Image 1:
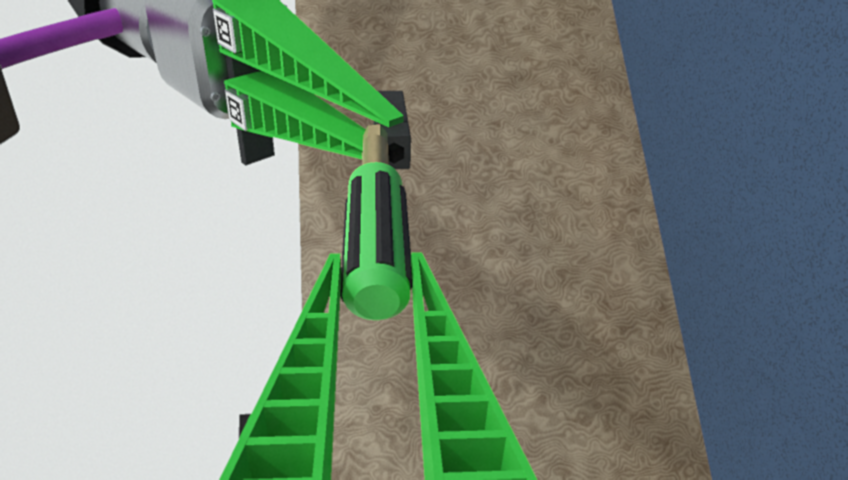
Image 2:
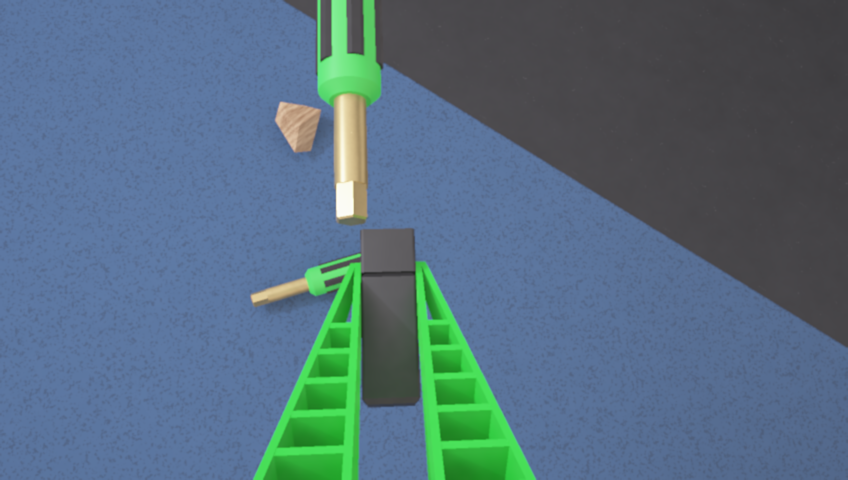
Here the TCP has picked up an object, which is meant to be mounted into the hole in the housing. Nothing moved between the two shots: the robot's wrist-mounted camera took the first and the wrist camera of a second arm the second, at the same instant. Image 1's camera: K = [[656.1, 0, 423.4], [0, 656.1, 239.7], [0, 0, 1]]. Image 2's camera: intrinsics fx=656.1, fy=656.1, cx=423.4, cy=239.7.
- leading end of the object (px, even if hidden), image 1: [375, 133]
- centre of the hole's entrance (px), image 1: [393, 153]
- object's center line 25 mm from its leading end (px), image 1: [375, 165]
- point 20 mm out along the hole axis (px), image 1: [397, 178]
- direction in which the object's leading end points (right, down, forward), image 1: [-0.06, -0.58, 0.81]
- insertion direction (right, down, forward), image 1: [-0.10, -0.58, 0.81]
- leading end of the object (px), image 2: [351, 221]
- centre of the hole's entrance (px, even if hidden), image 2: [387, 236]
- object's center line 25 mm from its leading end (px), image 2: [350, 137]
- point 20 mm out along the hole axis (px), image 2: [386, 171]
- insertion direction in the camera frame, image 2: [0.04, 0.95, -0.31]
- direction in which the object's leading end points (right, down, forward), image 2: [0.04, 0.96, -0.28]
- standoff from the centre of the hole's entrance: 0.002 m
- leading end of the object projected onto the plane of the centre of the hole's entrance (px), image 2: [351, 228]
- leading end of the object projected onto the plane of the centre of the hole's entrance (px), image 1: [375, 131]
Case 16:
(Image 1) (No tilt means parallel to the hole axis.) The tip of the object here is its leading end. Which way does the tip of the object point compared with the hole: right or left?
Right
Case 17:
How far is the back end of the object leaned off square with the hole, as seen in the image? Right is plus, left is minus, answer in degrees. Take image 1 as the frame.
-2°
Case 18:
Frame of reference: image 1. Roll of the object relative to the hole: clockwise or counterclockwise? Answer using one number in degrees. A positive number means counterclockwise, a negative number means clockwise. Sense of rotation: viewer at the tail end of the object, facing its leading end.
-23
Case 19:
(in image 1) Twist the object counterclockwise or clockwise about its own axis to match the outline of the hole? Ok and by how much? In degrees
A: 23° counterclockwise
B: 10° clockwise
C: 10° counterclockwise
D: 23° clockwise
A
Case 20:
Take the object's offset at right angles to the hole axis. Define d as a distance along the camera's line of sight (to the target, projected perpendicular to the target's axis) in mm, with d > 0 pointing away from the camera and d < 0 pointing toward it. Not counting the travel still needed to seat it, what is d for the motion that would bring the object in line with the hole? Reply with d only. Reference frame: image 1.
10
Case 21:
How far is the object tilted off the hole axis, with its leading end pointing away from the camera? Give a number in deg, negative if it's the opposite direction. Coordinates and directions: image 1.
1
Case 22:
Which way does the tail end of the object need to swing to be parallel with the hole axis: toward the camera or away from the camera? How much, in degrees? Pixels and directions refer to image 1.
1° away
